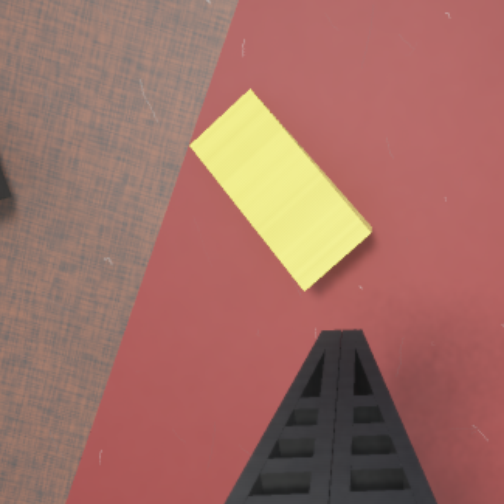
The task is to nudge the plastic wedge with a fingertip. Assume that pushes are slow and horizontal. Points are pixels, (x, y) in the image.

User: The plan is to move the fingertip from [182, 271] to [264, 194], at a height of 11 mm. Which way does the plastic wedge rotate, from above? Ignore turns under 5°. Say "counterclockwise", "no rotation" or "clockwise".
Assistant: clockwise
